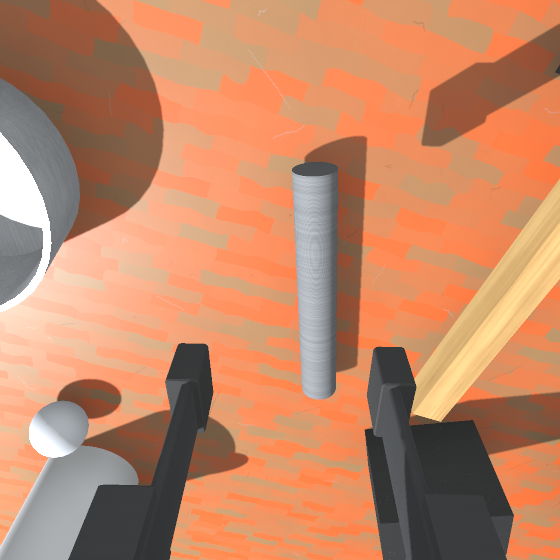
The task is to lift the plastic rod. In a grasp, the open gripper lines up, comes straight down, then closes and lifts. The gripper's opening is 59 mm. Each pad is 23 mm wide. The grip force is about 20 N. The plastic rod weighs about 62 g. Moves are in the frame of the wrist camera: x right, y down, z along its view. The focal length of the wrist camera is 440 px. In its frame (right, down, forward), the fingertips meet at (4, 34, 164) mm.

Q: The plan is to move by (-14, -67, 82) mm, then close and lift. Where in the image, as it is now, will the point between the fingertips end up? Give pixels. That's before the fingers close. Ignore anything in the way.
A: (260, 220)

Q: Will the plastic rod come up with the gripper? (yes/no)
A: no
